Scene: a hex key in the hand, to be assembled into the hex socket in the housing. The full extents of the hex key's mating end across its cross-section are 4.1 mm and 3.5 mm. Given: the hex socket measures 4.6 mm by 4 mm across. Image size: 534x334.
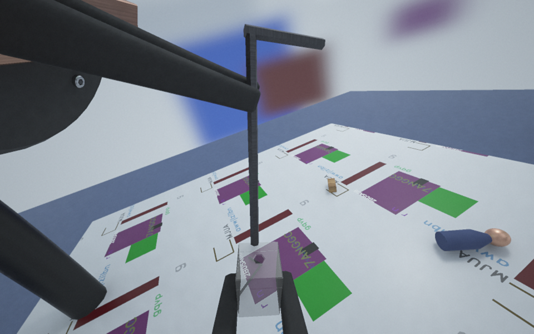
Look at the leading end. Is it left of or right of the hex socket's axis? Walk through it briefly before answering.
Leading end at [254, 243], hex socket at [258, 258]
Gap along the axis ≈ 0.5 mm
Pushed straight in, it lands at [254, 244]
Its miss has a component of 4.0 px left
Scale that way ≈ 2.23 px/mm
Offset = 4.0 / 2.23 = 1.8 mm
=> left
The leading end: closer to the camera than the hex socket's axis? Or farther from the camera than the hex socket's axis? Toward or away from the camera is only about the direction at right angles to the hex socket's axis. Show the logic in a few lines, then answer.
Leading end at [254, 243], hex socket at [258, 258]
Gap along the axis ≈ 0.5 mm
Pushed straight in, it lands at [254, 244]
Its miss has a component of 14.3 px farther from the camera
Scale that way ≈ 1.91 px/mm
Offset = 14.3 / 1.91 = 7.5 mm
=> farther
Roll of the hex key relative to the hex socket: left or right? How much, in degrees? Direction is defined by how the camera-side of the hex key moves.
Unclear from this view: probably between 6° right and 34° right. A closer look or another angle would help.
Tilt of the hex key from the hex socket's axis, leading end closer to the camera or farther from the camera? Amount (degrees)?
10° closer
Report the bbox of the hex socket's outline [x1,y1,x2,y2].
[253, 254, 263, 263]
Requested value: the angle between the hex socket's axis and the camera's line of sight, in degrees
37
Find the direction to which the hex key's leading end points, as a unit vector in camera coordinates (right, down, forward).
[0.00, 0.96, 0.29]
